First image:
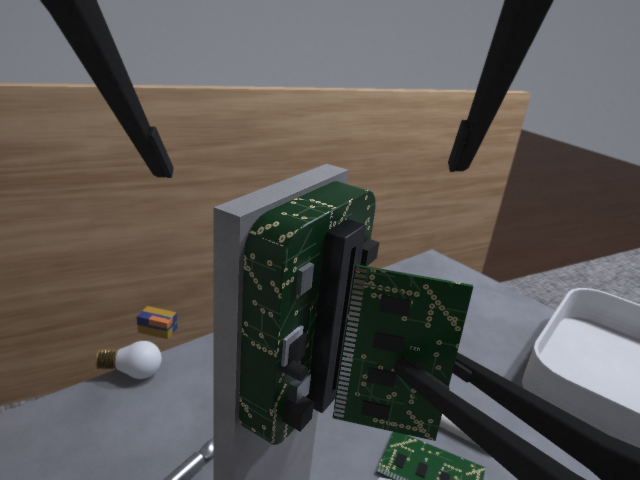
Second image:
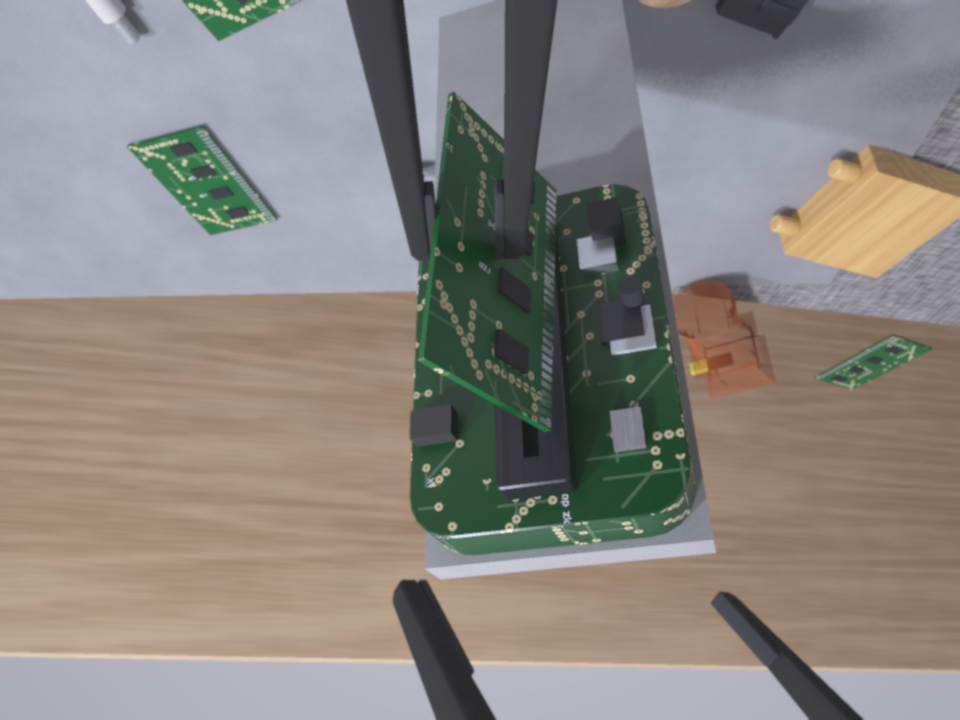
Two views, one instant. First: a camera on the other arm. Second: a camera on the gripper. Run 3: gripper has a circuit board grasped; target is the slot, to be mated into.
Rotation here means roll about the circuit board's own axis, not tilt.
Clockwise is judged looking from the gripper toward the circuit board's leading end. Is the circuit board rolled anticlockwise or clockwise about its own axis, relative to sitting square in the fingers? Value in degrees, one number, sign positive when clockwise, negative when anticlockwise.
+5
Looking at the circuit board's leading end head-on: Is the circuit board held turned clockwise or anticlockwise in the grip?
anticlockwise
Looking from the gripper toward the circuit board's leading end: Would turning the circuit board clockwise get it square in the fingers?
no
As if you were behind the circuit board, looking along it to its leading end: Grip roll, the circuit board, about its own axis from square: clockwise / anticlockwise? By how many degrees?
clockwise, 5°
